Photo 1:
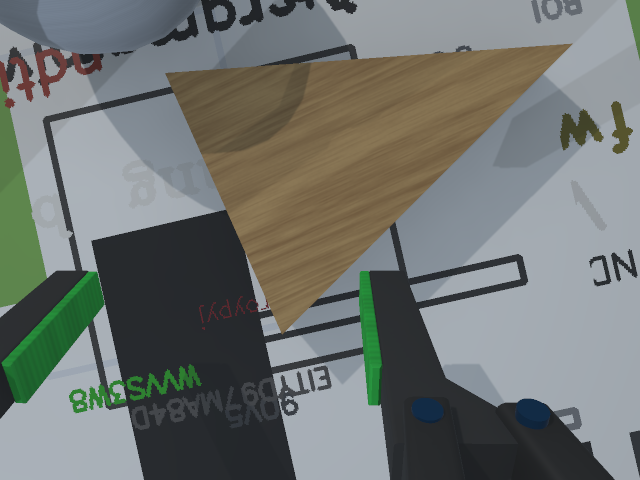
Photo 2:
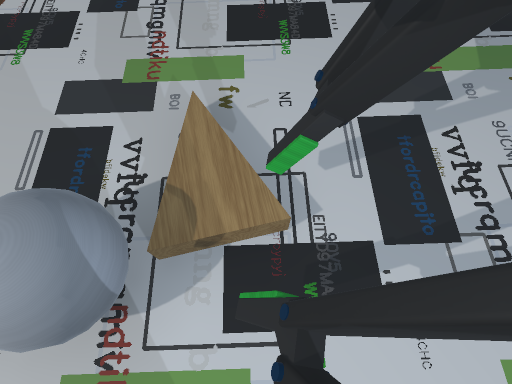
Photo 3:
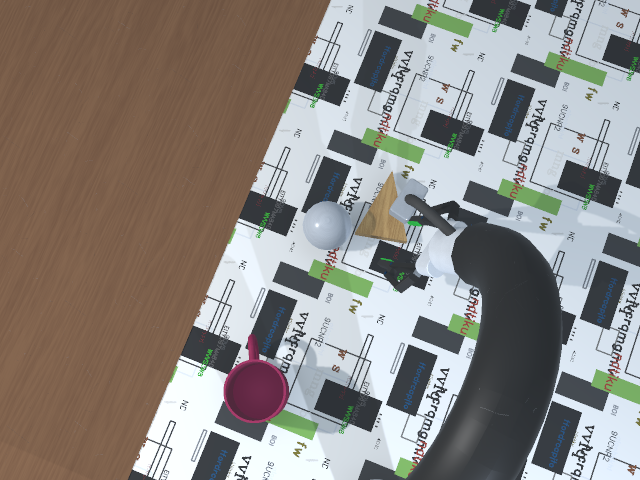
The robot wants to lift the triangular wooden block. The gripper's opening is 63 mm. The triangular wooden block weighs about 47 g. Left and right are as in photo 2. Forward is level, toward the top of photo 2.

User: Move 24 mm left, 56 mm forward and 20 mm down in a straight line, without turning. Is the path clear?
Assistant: No
